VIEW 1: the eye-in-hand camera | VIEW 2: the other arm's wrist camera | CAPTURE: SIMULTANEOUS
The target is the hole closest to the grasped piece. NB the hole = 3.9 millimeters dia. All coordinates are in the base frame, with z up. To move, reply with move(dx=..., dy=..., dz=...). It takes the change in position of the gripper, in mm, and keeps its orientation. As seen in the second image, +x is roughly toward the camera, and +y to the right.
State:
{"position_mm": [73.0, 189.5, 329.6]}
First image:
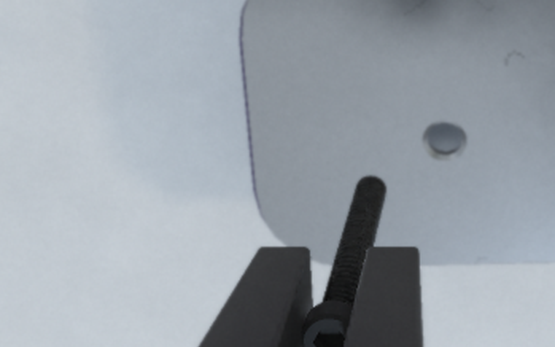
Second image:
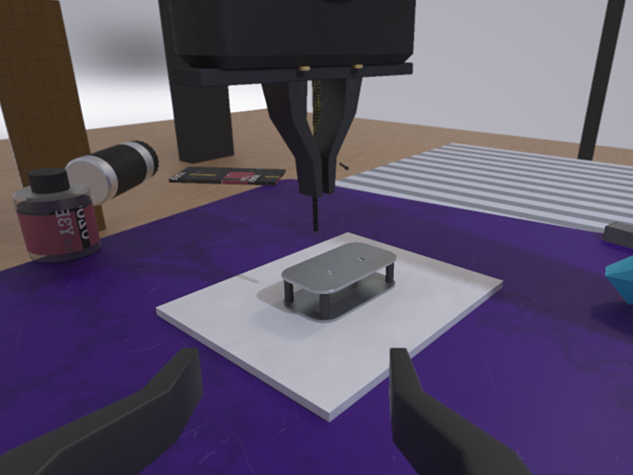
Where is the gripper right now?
[73.0, 189.5, 329.6]
